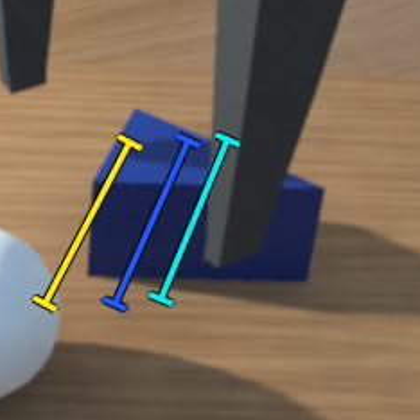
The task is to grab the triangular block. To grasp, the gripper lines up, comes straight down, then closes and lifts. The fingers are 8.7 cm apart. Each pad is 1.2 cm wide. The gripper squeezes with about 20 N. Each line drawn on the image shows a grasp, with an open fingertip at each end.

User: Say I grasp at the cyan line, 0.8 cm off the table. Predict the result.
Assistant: It's held firmly, and lifts cleanly.
